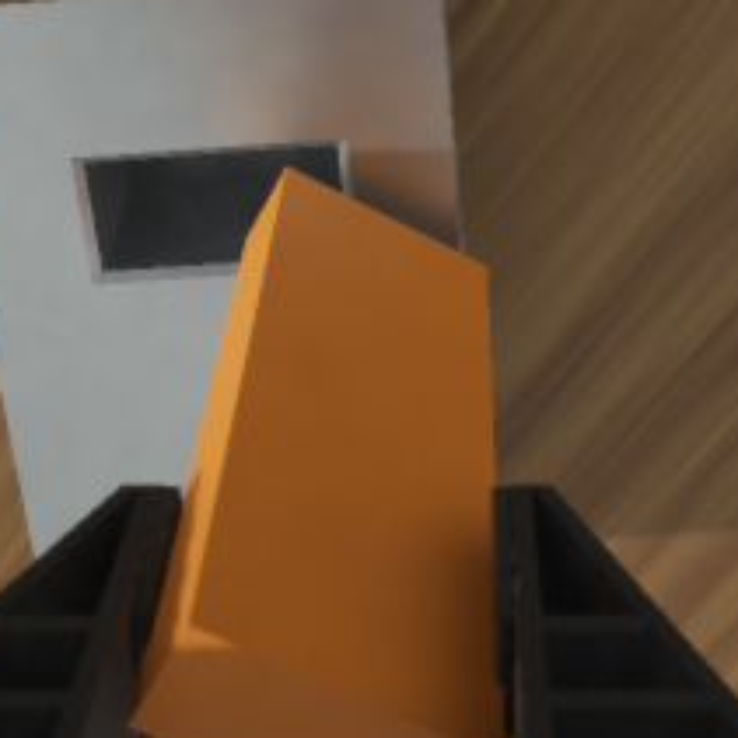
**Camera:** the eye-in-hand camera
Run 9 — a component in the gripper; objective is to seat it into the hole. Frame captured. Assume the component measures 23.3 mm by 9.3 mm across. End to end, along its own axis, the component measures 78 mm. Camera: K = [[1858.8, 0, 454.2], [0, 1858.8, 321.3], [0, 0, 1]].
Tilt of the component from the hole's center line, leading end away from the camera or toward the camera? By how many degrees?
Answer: 0°
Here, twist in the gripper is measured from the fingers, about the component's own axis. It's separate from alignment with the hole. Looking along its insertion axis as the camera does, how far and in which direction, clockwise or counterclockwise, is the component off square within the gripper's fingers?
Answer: It's 29° clockwise off square in the fingers.
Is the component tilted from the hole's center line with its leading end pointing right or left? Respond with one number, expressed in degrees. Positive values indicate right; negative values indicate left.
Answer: +1
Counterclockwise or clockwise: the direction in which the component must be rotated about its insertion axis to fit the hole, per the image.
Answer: counterclockwise
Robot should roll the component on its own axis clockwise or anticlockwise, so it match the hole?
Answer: anticlockwise
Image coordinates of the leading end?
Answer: [367, 253]
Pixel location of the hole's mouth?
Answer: [217, 213]
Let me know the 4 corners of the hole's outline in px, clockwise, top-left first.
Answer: [81, 166], [337, 148], [349, 258], [100, 276]
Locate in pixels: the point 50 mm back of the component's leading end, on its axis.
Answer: [341, 513]
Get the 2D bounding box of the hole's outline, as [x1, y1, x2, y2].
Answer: [81, 148, 349, 276]
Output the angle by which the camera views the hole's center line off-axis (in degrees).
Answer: 24°
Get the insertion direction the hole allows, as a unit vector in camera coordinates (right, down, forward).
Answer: [-0.01, -0.45, 0.89]
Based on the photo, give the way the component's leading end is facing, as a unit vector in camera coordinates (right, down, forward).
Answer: [0.00, -0.45, 0.89]
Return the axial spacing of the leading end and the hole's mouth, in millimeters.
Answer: 3.9 mm
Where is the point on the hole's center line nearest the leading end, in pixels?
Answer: [213, 228]
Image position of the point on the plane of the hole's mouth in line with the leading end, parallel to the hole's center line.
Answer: [368, 237]
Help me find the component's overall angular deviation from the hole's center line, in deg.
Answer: 1°
